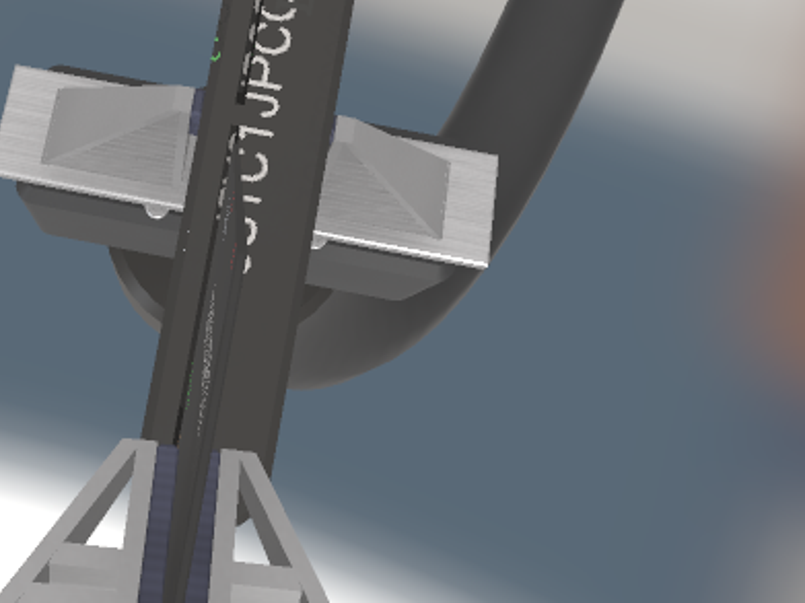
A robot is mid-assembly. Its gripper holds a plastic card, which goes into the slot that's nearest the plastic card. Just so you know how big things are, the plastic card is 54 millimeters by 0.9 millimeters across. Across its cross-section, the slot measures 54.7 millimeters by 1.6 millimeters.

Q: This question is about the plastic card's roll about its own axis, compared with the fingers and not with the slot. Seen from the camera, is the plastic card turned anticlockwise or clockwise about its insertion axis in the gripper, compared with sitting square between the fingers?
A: Clockwise
